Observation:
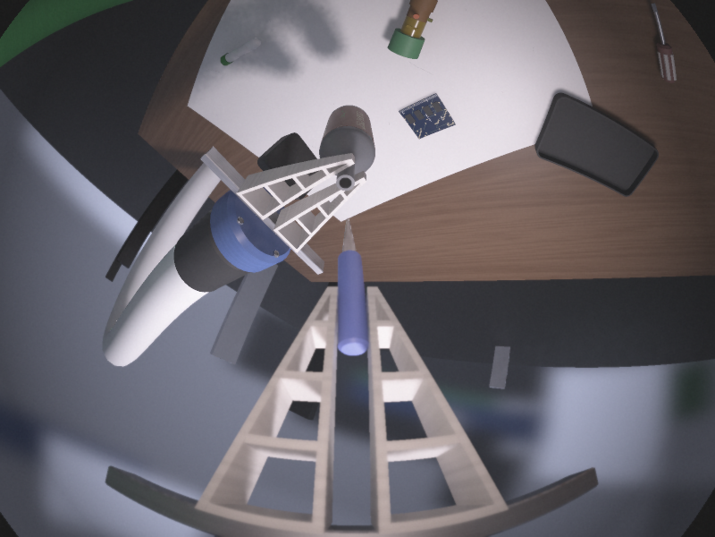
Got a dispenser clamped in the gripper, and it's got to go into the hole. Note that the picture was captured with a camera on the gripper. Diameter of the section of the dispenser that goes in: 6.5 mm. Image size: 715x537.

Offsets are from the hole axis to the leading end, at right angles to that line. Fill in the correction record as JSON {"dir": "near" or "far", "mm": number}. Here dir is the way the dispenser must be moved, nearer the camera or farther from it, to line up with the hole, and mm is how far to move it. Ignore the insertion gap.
{"dir": "near", "mm": 4}

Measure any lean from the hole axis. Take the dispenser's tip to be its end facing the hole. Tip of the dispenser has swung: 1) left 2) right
1

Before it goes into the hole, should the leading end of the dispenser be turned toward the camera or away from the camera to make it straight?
toward

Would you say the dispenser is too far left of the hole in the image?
No

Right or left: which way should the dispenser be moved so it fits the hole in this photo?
left

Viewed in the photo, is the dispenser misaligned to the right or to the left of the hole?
Right
